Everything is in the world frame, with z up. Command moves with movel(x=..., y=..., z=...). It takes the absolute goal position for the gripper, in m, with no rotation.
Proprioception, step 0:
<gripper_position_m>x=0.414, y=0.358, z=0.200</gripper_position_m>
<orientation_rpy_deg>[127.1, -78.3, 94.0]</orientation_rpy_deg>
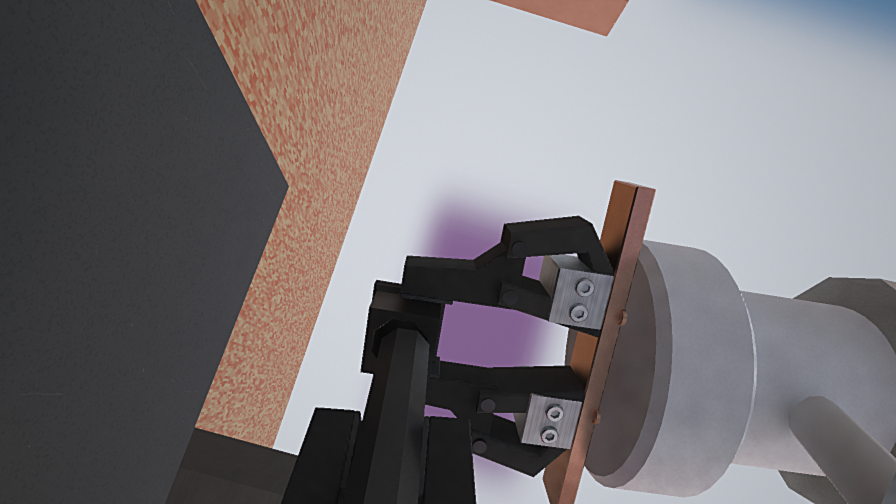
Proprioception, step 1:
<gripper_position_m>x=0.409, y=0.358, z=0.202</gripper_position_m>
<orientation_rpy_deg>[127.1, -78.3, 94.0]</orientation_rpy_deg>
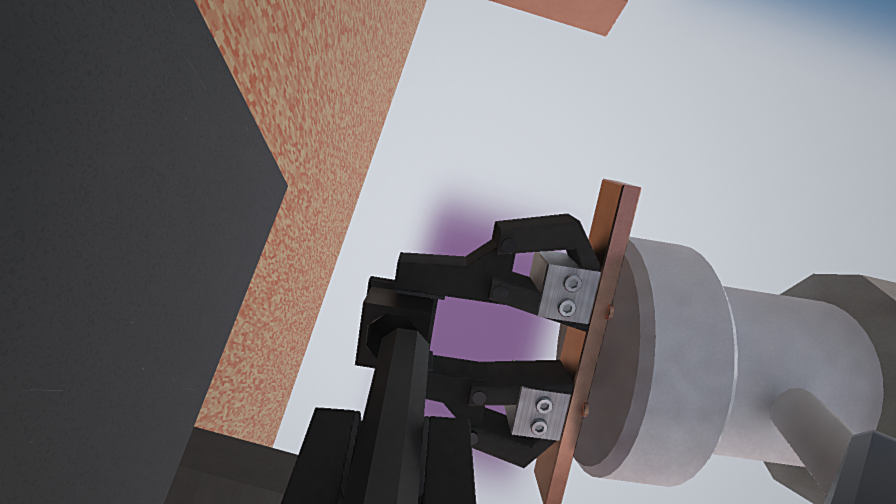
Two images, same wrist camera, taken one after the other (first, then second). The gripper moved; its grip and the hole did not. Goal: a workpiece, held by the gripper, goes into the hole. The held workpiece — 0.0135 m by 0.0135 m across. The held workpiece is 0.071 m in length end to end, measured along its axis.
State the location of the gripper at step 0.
x=0.414, y=0.358, z=0.200

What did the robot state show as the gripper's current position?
x=0.409, y=0.358, z=0.202
